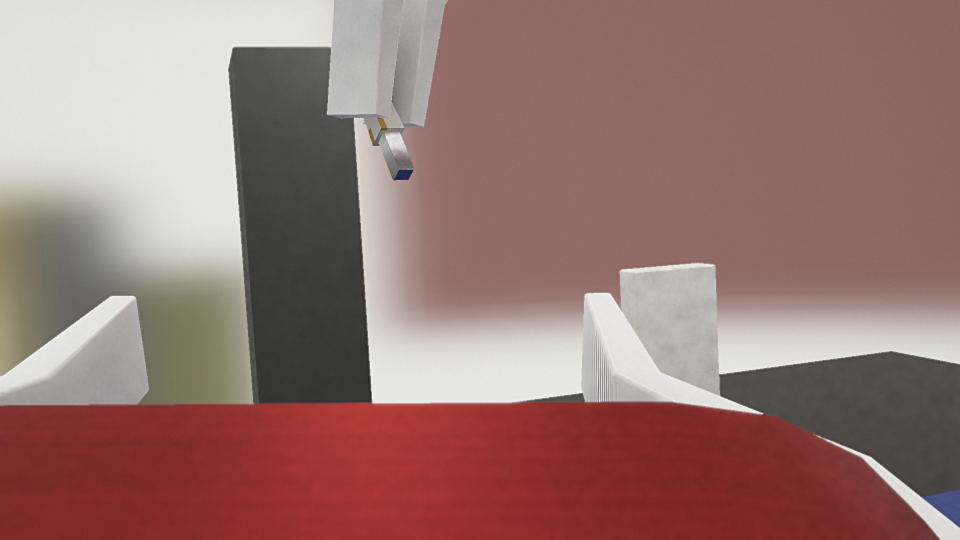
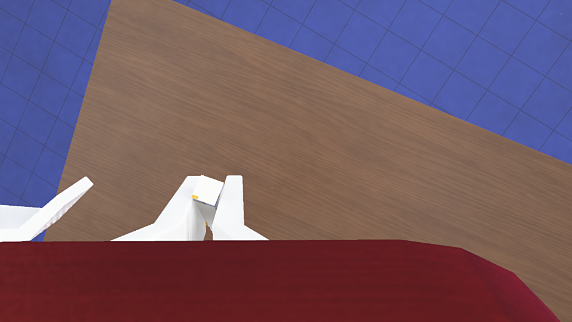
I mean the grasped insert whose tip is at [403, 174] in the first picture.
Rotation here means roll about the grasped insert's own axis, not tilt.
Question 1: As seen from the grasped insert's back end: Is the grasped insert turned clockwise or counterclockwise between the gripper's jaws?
Clockwise
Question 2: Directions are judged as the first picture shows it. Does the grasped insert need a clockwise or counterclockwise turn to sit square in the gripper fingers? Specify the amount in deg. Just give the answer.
Clockwise, 19°
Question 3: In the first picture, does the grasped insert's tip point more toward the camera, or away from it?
Toward
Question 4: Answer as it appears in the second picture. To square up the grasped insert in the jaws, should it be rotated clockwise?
No
